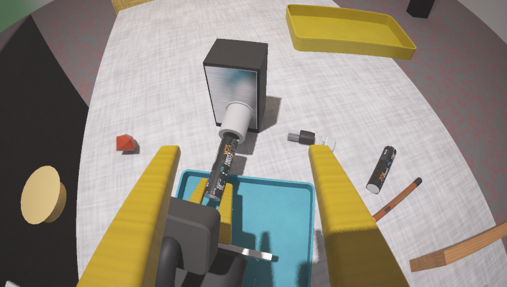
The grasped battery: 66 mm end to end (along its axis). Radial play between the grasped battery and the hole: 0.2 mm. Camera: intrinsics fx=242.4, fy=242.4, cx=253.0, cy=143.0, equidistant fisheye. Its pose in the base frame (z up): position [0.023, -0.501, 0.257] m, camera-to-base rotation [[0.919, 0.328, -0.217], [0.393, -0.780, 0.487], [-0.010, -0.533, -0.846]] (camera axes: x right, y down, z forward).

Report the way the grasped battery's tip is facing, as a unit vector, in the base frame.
[-0.19, 0.98, 0.01]
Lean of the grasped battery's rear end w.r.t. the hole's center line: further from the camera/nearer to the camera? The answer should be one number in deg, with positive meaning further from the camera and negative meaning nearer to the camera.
0
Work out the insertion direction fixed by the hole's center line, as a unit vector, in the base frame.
[-0.19, 0.98, 0.00]
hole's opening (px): (231, 137)
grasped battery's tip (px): (230, 141)
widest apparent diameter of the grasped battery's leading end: 17 px
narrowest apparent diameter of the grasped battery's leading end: 9 px
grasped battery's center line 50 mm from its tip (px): (216, 183)
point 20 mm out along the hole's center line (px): (226, 152)
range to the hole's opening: 26.0 cm
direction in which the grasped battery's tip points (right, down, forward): [0.21, -0.83, 0.51]
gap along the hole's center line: 5.0 mm
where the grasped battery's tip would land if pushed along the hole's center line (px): (231, 137)
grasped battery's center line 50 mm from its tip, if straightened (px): (216, 183)
